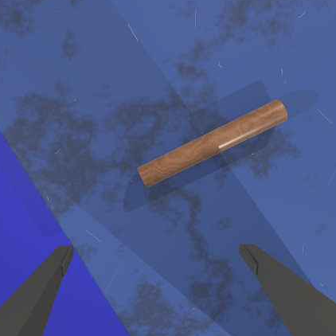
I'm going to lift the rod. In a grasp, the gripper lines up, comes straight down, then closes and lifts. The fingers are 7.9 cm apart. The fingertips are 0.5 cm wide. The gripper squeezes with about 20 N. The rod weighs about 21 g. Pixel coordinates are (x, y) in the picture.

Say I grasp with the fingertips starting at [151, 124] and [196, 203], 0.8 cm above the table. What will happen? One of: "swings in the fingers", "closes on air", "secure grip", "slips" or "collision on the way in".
secure grip
